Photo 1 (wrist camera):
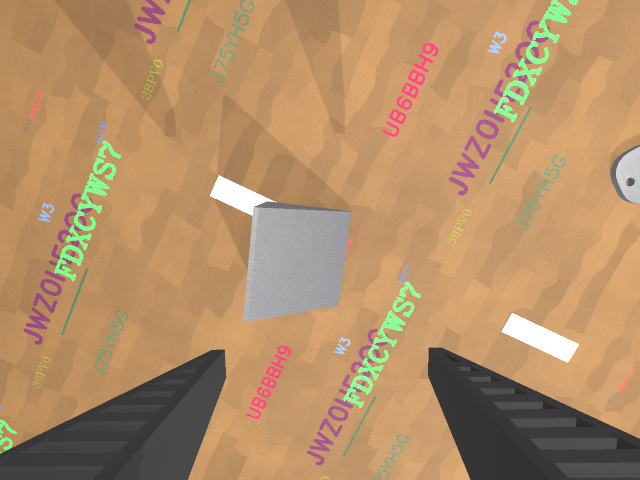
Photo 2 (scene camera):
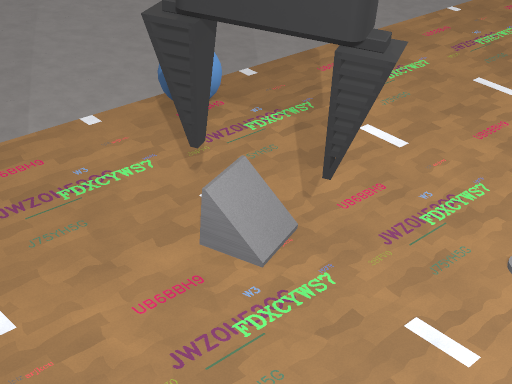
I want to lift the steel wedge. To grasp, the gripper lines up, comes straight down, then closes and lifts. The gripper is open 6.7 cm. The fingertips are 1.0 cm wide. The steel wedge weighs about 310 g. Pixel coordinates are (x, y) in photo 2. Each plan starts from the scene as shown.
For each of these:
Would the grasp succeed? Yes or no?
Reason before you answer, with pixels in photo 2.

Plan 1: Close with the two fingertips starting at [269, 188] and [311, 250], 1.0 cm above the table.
Way in: clear.
The fingers overlap it by 0.8 cm from their tips.
They meet a corner or a slope.
That's too steep for friction to hold.
Answer: No

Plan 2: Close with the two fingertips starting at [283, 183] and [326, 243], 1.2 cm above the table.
Way in: clear.
Between the pads: nothing. They close 0.5 cm to the side of it.
Answer: No
